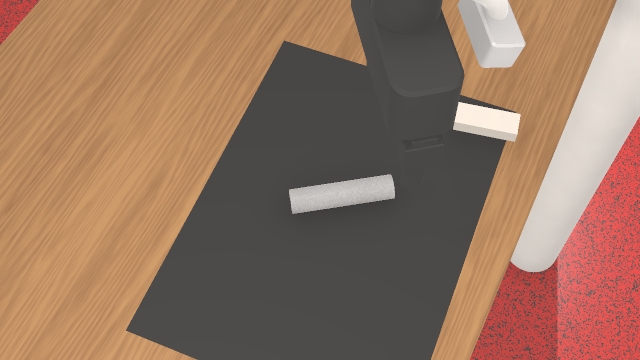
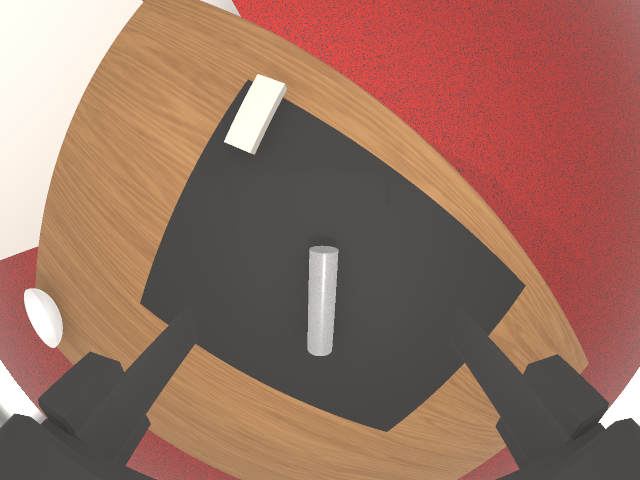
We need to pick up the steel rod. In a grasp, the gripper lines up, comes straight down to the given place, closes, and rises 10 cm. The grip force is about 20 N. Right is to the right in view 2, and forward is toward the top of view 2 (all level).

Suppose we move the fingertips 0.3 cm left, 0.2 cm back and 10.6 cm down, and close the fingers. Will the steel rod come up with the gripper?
Yes

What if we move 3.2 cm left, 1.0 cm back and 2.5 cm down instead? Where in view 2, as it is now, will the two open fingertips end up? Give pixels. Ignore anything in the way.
(168, 310) and (366, 319)

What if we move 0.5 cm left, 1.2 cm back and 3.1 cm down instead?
(215, 313) and (415, 315)

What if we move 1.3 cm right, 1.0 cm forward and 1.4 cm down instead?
(232, 290) and (467, 287)

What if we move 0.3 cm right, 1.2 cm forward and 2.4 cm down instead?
(219, 275) and (441, 276)

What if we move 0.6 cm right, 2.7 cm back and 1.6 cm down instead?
(231, 353) and (438, 351)

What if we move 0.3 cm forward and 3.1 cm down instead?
(220, 287) and (428, 288)

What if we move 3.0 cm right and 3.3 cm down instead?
(278, 294) and (472, 289)

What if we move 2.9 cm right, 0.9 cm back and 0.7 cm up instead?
(262, 359) and (508, 343)
